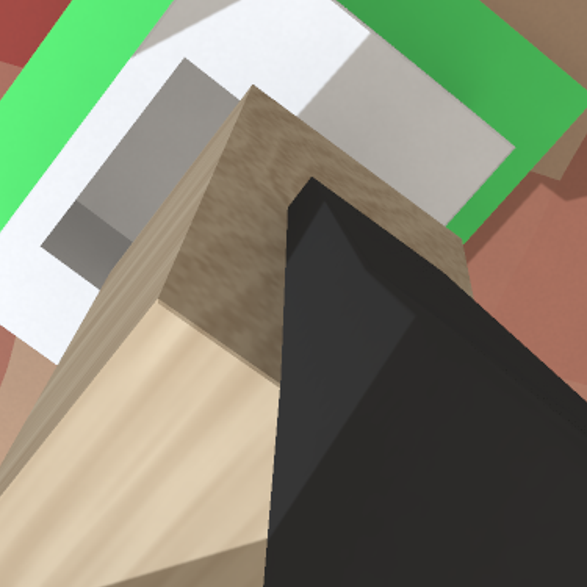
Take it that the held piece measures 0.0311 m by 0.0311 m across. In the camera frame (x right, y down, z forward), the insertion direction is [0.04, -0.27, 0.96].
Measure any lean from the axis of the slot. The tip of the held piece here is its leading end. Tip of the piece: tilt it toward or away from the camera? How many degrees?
Away, 7°
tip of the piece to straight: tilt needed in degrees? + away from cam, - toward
+7°
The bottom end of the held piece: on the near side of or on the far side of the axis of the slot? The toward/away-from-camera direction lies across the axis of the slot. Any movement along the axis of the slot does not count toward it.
Near side
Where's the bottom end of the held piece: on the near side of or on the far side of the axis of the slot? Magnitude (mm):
Near side, 1.8 mm
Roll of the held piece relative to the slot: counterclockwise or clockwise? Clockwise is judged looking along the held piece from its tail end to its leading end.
Counterclockwise
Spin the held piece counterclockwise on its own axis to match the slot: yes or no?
No
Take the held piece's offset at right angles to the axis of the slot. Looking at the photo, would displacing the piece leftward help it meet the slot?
Yes
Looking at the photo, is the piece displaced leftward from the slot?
No
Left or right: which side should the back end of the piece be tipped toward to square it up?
Right
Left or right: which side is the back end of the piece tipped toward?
Left
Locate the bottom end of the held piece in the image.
(280, 255)
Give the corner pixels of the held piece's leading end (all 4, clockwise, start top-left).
(252, 83), (461, 238), (304, 406), (110, 271)
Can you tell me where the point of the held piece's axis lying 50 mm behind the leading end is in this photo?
(223, 522)
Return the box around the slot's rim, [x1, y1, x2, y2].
[40, 56, 379, 384]
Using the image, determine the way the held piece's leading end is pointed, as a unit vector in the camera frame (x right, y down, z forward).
[0.14, -0.38, 0.91]
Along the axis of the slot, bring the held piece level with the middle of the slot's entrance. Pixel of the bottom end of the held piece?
(278, 221)
